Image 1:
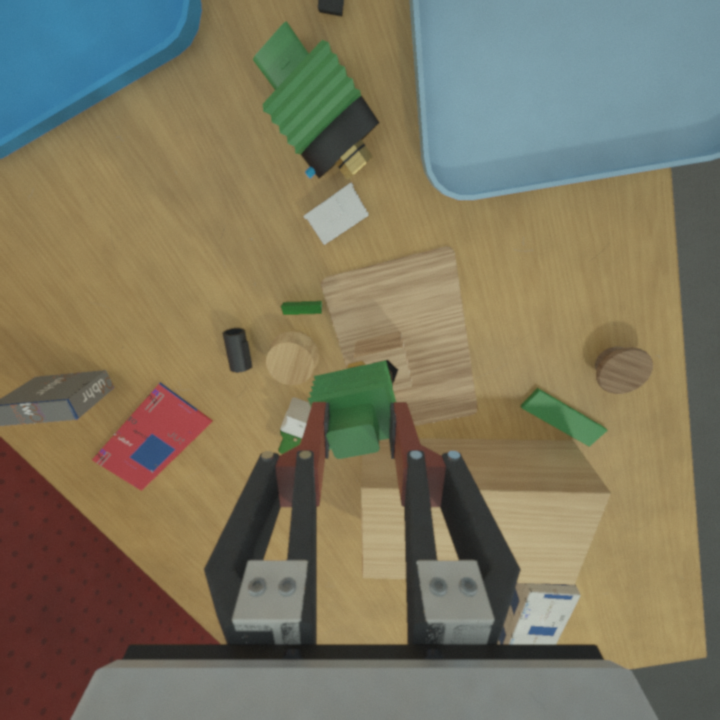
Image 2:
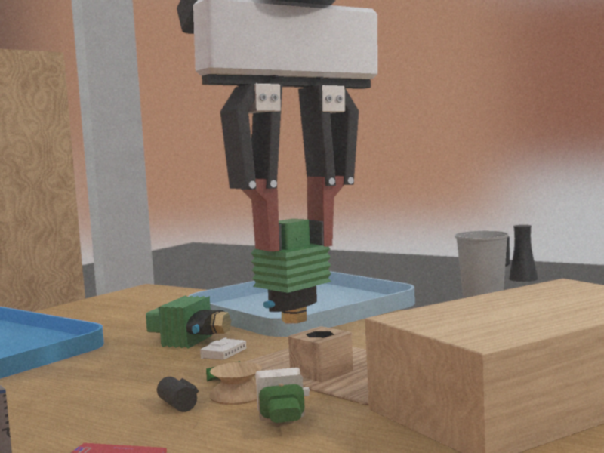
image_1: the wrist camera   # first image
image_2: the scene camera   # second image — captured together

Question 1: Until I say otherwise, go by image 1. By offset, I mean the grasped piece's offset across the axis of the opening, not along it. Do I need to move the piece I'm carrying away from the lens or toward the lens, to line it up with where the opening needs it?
I need to move it away from the lens.
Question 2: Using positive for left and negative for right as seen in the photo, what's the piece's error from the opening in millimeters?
+16 mm
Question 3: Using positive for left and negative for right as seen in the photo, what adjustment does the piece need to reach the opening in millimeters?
-16 mm
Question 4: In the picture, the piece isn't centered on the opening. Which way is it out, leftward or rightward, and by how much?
Leftward, 16 mm
